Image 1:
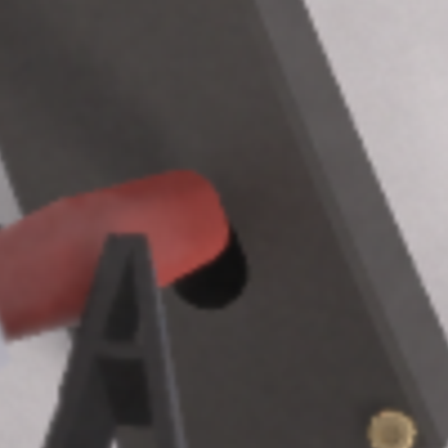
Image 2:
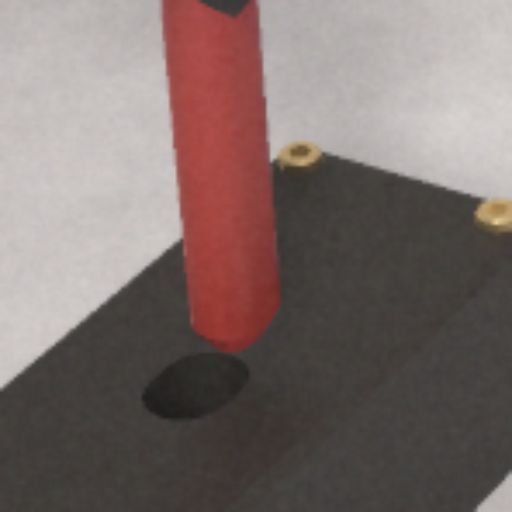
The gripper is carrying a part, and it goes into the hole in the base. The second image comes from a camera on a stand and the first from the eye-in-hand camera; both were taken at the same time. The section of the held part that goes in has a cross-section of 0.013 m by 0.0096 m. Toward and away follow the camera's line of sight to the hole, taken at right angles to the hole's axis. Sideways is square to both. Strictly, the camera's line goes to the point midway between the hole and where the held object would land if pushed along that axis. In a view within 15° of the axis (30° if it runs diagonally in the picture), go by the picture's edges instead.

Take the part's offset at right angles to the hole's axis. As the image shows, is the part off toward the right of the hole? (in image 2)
Yes

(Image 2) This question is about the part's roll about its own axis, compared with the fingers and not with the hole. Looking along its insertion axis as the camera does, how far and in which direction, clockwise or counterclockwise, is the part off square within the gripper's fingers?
It's 21° counterclockwise off square in the fingers.

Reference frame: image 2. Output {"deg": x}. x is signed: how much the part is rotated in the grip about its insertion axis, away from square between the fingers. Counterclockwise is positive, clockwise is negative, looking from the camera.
{"deg": 21}

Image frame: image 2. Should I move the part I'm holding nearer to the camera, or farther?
I should move it nearer.

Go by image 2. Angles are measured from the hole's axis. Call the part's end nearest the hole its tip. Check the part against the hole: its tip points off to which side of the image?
Left

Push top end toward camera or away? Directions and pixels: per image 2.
away

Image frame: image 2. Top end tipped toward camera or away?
toward

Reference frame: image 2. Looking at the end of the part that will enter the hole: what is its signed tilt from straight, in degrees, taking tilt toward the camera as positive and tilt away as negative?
-3°
